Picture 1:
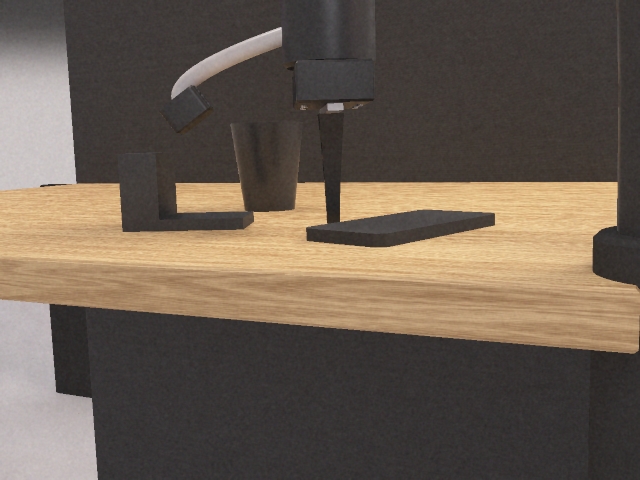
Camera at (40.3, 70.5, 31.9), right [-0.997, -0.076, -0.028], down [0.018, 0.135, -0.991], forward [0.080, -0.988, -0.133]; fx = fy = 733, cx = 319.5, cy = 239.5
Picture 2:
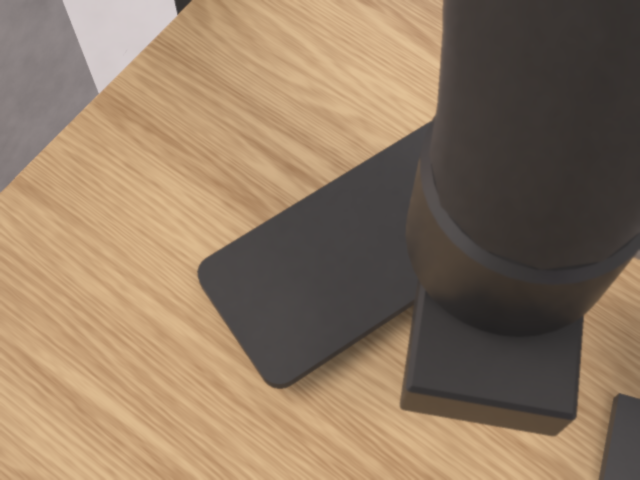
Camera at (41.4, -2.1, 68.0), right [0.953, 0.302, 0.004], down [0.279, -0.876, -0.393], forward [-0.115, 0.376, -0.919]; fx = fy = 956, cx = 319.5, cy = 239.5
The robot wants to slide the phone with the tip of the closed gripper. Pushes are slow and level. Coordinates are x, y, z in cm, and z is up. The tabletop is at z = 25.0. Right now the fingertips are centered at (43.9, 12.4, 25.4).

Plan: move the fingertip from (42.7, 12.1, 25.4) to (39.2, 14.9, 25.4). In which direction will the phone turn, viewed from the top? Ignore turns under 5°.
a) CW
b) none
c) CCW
b
